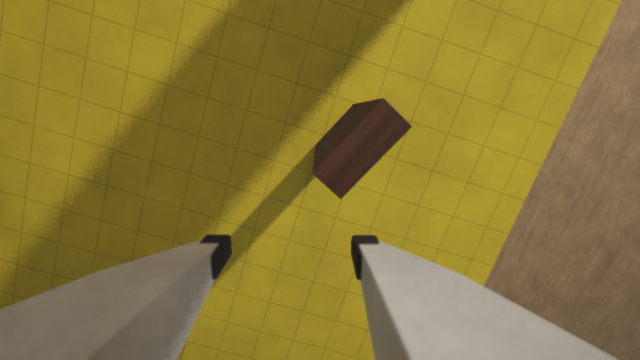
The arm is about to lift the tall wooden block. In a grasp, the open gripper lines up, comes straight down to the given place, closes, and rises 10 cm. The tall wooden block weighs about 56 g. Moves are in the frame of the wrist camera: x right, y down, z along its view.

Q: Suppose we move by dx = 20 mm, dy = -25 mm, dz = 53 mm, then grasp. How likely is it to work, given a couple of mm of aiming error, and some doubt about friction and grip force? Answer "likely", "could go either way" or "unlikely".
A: could go either way

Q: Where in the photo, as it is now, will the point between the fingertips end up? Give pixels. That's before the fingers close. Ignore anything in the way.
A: (337, 177)

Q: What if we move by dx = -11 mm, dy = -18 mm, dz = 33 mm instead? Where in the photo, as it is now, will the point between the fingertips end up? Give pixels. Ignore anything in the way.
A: (275, 191)

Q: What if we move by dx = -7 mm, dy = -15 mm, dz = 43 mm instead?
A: (286, 197)

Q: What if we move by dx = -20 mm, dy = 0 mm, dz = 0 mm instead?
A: (238, 245)

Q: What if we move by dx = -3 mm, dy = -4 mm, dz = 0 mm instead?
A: (282, 234)

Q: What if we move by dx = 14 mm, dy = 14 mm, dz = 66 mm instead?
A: (326, 245)

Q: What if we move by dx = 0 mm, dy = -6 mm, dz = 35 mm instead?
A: (298, 216)

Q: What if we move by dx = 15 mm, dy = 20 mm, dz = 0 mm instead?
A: (331, 298)

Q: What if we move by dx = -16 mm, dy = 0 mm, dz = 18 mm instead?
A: (258, 236)
